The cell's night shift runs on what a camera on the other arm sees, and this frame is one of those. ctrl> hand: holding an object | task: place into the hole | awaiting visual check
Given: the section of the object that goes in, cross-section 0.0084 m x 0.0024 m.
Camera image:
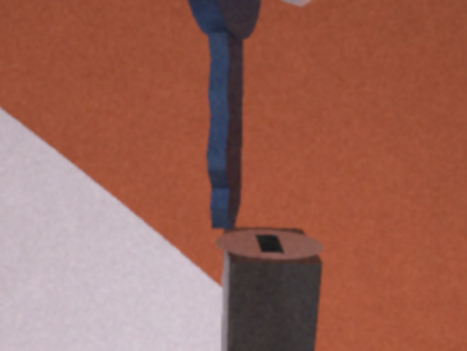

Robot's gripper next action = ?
Tilt the object's tail end 5 degrees nearer to the camera, pivoting on its leading end. Turn it 19 degrees anticlockwise, as seen from its tail end. Shift the object 6.1 mm to the right. Then guide it straight in.
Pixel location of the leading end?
(223, 227)
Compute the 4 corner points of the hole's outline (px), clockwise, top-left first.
(254, 234), (276, 235), (285, 253), (261, 252)
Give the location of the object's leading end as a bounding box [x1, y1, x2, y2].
[211, 225, 234, 229]
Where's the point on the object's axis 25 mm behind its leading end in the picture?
(225, 38)
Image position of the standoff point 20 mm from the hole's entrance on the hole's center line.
(274, 93)
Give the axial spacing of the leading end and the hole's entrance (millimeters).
2.1 mm
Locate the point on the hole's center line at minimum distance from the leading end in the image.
(269, 228)
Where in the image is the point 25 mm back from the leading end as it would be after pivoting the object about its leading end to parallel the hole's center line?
(225, 37)
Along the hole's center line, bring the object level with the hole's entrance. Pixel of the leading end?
(223, 242)
